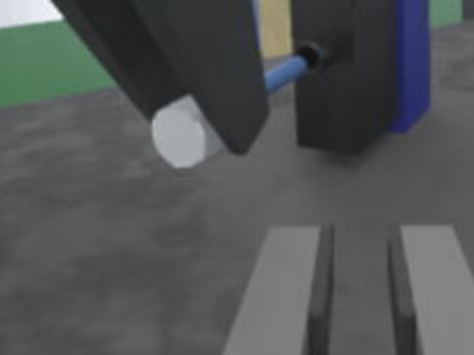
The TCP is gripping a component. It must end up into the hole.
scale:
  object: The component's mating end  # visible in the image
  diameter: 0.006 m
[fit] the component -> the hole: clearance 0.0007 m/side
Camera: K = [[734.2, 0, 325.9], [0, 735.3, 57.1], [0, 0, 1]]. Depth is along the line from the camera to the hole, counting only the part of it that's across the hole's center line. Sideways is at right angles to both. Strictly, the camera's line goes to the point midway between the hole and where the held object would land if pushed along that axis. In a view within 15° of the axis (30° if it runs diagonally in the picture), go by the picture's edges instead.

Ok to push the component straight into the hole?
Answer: Yes. It's lined up and straight, so guide it straight in.
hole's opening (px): [307, 59]
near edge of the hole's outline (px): [315, 54]
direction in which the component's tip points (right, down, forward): [0.43, -0.27, 0.86]
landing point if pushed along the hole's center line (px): [307, 60]
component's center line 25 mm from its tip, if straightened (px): [256, 90]
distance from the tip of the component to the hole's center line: 0.3 mm
